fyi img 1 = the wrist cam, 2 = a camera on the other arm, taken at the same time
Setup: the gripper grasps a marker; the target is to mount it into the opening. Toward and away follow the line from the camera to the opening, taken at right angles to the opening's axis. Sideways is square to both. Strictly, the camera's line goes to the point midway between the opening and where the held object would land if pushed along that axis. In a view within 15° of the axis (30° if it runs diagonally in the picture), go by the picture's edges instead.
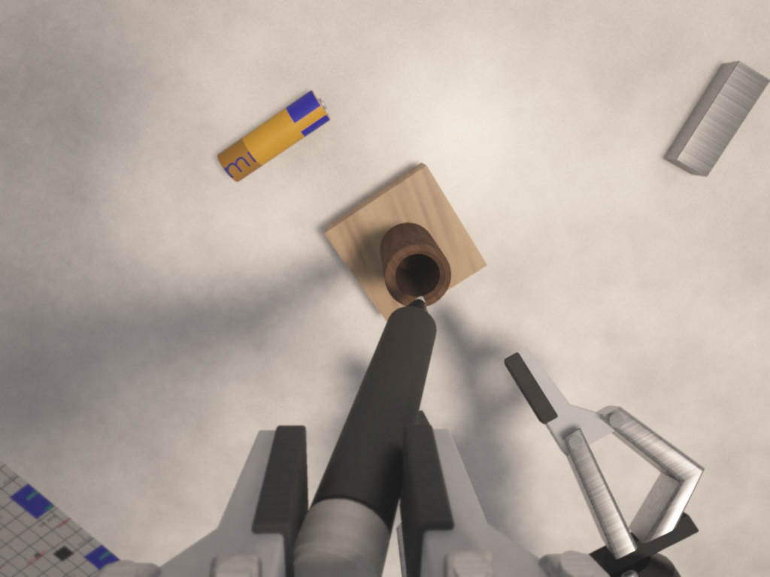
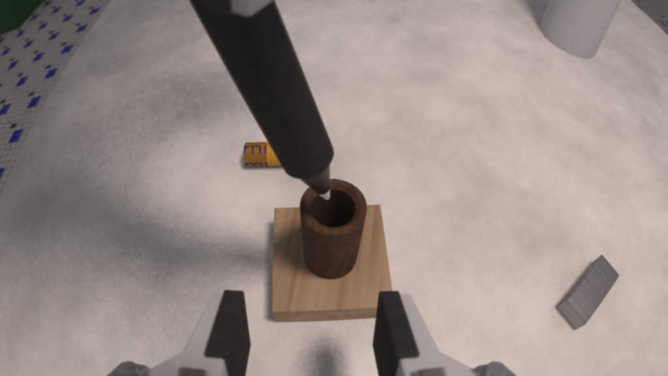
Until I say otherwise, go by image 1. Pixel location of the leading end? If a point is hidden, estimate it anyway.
(421, 298)
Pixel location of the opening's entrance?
(418, 276)
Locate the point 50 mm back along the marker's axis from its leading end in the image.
(394, 382)
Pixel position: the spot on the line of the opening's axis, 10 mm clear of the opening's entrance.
(421, 285)
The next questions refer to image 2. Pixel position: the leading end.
(327, 197)
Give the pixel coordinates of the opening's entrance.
(333, 205)
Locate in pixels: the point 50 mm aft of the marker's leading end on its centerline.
(271, 82)
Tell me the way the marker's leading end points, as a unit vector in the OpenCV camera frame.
[0.25, 0.56, 0.79]
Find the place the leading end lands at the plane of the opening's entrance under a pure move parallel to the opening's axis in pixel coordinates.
(326, 214)
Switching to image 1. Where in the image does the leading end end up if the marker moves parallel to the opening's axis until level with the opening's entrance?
(417, 288)
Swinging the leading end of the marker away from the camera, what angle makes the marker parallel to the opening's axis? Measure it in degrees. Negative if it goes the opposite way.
+2
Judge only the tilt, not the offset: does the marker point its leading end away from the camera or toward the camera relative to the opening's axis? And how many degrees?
toward, 2°
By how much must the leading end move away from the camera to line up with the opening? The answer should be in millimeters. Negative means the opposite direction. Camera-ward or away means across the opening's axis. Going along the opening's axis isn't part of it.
-4.3
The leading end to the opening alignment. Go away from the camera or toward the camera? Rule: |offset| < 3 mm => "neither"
toward
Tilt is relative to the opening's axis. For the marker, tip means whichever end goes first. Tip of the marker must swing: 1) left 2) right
1
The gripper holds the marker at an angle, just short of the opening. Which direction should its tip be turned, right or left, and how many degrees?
Left, 16 degrees
